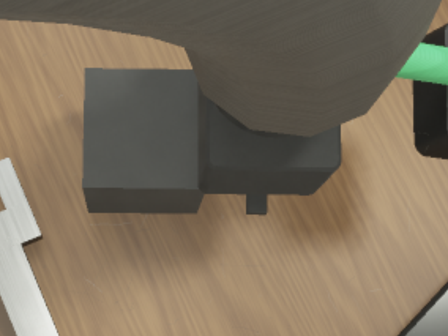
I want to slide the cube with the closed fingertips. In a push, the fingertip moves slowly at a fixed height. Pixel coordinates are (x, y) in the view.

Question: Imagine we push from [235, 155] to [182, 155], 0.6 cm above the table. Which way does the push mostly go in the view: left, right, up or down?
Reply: left

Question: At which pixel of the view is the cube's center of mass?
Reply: [143, 145]

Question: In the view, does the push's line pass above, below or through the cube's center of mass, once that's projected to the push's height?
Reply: Through it

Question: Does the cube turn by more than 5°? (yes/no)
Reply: no
